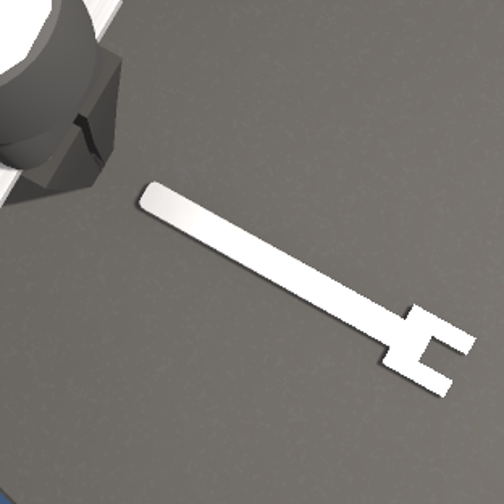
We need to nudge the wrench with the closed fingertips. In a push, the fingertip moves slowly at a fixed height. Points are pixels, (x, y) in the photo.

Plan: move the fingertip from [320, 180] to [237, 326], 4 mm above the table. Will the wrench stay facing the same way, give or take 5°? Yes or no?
No
